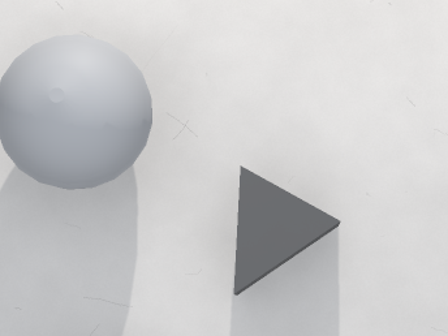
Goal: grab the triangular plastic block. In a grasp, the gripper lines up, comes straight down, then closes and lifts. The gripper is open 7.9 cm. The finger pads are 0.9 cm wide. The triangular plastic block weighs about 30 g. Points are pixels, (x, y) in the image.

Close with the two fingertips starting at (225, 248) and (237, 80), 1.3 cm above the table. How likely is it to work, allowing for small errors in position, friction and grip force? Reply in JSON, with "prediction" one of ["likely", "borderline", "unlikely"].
{"prediction": "unlikely"}
